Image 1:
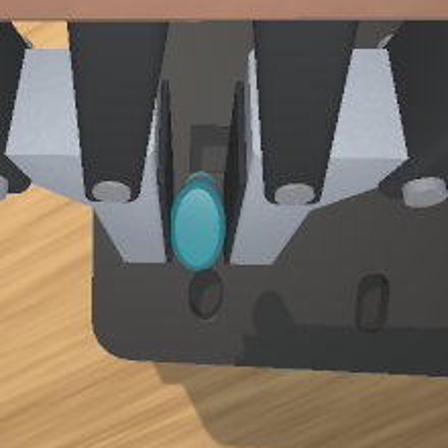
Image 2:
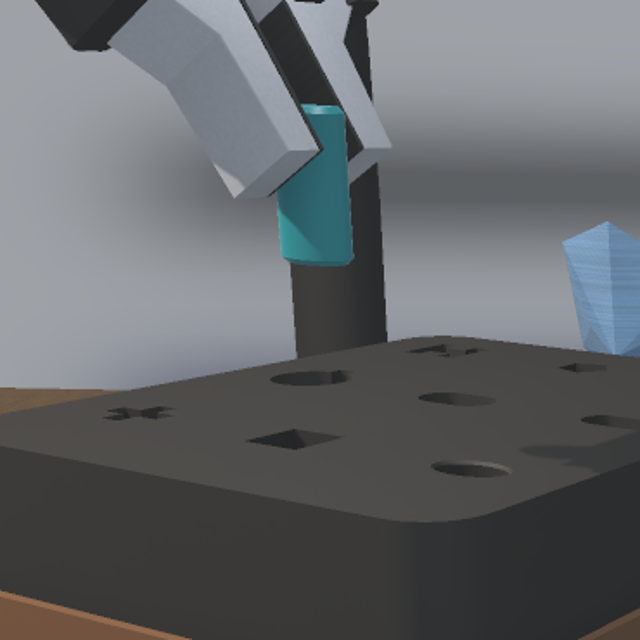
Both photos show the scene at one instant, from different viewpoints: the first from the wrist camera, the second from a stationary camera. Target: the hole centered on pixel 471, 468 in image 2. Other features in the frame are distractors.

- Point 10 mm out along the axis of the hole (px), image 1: (207, 306)
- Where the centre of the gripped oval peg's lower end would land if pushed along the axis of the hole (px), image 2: (327, 450)
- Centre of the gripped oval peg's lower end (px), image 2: (317, 262)
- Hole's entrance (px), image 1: (206, 295)
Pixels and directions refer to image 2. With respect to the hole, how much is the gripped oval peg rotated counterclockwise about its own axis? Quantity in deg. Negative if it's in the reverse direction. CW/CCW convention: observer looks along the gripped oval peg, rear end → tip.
2
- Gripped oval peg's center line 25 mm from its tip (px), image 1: (197, 225)
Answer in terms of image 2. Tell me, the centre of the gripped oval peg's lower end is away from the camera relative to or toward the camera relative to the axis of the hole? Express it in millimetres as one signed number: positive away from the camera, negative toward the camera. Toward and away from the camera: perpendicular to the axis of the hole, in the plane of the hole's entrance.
18.2
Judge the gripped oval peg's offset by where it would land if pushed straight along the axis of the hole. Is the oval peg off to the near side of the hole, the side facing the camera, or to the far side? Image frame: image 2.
far
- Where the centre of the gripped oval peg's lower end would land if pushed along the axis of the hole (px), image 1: (198, 190)
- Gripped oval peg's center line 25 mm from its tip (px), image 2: (307, 122)
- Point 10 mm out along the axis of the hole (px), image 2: (469, 414)
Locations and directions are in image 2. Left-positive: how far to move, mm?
-25.8 mm
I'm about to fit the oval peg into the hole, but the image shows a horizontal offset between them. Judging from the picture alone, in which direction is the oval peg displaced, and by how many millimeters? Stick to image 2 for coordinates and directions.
Left, 25.8 mm.
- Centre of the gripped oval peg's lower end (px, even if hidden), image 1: (200, 205)
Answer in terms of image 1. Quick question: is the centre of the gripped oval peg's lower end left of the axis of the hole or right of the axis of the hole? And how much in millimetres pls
Left, 2.5 mm
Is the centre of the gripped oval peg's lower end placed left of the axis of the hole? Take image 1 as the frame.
Yes
